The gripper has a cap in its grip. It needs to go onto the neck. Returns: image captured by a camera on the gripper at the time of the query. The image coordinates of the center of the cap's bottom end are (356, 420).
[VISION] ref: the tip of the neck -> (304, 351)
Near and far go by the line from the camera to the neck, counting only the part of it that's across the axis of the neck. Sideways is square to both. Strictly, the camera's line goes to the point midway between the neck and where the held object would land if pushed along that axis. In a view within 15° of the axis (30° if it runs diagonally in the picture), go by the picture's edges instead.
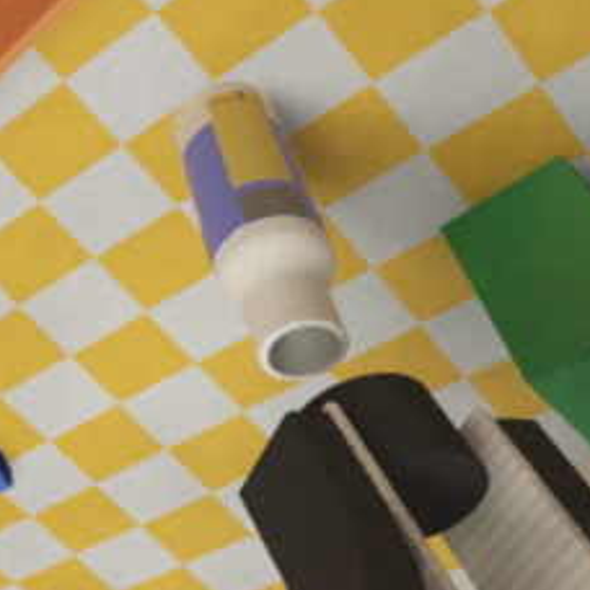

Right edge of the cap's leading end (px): (428, 392)
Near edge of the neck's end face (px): (293, 323)
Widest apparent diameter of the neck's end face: 92 px
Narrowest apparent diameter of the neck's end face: 59 px
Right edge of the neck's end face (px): (348, 337)
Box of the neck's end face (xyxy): [259, 320, 349, 381]
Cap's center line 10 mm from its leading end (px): (391, 473)
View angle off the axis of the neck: 41°
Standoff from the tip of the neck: 21.1 mm
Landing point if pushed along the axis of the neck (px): (319, 324)
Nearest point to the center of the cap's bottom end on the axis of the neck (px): (338, 448)
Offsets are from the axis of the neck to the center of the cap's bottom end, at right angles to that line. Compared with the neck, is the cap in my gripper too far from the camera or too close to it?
It's too close to the camera.
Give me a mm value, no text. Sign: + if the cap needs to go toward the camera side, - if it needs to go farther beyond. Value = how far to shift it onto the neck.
-4.1
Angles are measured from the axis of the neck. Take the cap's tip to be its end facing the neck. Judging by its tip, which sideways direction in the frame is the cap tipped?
Left
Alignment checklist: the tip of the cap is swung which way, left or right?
left
